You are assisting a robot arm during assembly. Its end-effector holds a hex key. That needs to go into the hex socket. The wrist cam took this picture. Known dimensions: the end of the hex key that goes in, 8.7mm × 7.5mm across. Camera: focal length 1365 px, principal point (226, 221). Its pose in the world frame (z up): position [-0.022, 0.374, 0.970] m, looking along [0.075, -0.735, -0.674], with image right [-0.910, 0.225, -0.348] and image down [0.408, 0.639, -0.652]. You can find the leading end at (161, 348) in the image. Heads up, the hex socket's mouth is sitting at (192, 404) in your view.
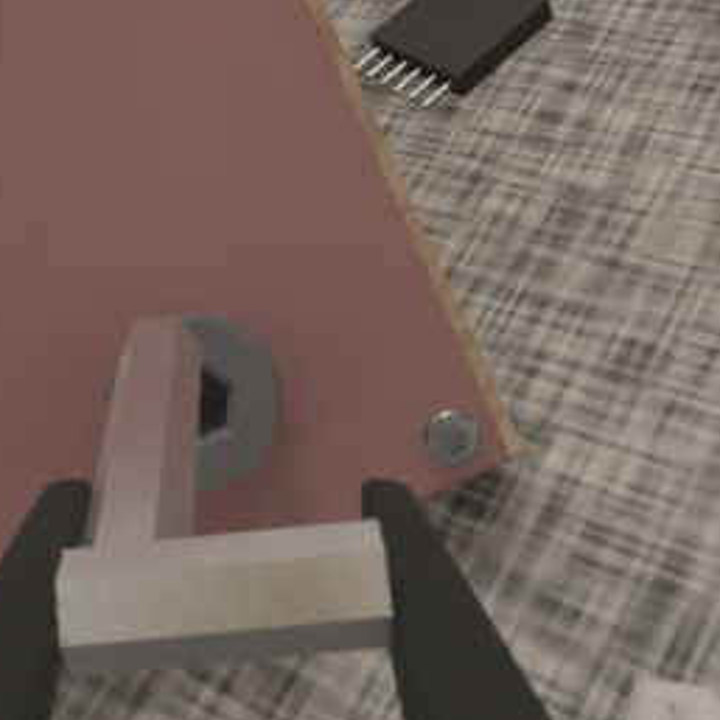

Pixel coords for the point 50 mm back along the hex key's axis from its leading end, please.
(129, 592)
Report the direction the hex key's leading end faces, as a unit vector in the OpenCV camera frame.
[0.00, -0.26, 0.97]
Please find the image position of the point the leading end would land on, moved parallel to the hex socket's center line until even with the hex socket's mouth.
(170, 342)
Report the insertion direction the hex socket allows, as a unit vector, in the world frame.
[0.00, -0.72, -0.69]
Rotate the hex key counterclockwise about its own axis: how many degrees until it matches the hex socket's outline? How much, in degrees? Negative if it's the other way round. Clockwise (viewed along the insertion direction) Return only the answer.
+19
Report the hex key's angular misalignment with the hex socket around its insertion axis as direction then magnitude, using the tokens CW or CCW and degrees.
CW 19
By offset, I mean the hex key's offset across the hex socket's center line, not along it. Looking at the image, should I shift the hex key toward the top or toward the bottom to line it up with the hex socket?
Shift it toward the bottom of the image.
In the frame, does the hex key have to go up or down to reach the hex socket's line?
It has to go down in the frame.
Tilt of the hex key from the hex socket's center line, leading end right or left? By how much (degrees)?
left, 4°
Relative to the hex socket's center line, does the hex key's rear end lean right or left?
right
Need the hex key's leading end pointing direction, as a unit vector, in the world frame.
[-0.03, -0.88, -0.48]
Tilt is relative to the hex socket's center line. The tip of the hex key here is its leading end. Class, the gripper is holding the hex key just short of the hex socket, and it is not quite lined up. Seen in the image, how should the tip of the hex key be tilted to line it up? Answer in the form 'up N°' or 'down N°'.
down 15°
